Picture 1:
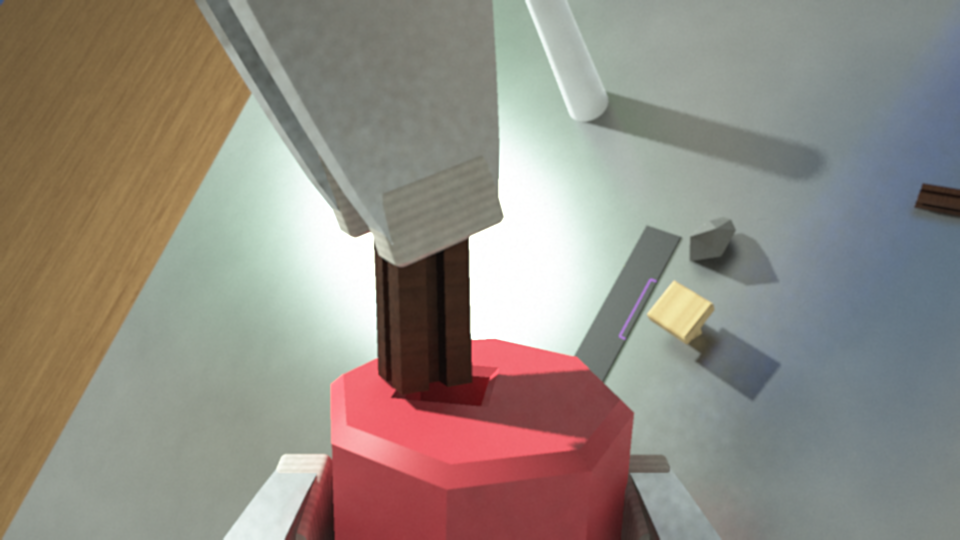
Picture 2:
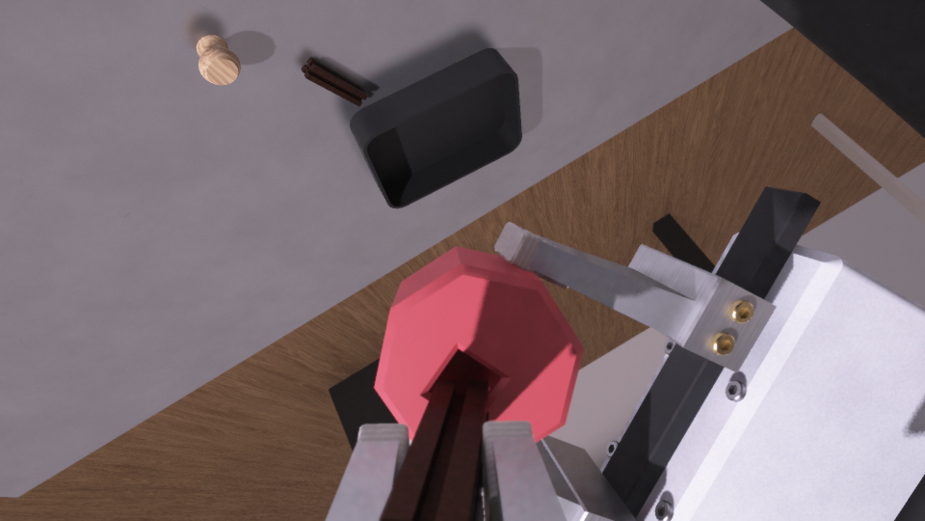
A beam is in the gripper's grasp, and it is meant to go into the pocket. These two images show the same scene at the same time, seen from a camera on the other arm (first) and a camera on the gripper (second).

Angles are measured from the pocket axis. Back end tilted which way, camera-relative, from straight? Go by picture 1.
Away from the camera.
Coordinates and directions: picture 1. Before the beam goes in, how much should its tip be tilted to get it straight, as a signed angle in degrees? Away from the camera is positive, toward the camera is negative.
+7°
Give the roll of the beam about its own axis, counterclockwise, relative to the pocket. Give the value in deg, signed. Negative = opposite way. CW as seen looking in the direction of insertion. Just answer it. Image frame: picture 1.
35
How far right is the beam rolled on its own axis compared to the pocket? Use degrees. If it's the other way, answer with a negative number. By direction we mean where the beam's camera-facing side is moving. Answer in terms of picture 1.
35
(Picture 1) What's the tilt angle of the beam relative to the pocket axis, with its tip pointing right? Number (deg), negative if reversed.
2
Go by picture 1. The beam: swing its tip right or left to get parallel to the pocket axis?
Left
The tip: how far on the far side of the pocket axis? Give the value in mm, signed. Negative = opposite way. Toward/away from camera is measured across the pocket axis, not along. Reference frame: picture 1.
-0.9
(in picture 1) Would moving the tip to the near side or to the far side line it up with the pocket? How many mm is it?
Far side, 0.9 mm
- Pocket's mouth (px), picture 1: (448, 381)
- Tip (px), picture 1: (424, 378)
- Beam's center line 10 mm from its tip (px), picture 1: (422, 307)
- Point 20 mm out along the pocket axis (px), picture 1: (450, 241)
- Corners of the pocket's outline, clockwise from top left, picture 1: (420, 363), (490, 369), (480, 402), (401, 395)
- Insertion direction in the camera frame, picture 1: [-0.03, 0.97, 0.24]
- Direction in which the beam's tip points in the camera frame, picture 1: [0.02, 0.99, 0.12]
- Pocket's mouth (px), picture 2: (465, 386)
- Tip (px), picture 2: (463, 405)
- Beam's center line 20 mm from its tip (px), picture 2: (451, 451)
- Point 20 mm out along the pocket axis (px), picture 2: (470, 430)
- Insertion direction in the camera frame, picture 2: [-0.04, -0.13, 0.99]
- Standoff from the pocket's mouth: 0.9 mm
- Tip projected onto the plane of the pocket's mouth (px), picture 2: (463, 403)
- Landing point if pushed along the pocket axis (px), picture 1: (423, 384)
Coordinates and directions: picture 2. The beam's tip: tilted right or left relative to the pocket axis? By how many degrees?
Right, 7°
